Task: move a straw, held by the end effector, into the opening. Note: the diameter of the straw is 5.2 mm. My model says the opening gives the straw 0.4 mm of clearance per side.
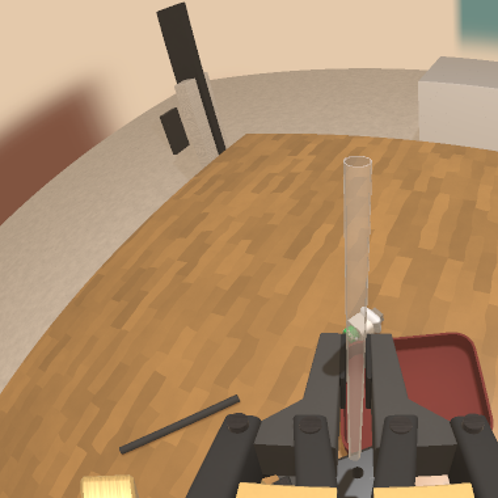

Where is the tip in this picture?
(354, 455)

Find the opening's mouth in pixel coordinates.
(357, 472)

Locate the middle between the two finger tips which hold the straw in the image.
(355, 349)

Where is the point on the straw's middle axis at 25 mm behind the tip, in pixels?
(354, 430)

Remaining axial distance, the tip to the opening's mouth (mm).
16.2 mm

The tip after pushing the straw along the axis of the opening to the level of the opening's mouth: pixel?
(354, 467)

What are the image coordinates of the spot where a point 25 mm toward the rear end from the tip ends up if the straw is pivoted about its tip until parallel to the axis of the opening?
(354, 430)

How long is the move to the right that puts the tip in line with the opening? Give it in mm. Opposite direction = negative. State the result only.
1.4

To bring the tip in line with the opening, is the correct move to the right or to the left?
right

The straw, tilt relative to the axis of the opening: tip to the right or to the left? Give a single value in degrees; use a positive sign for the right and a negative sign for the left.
0

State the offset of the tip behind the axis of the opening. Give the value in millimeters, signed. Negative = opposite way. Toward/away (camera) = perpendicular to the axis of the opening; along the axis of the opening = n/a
2.4

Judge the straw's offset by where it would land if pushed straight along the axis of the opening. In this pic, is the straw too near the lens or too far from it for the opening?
Too far

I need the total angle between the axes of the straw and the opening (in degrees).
0
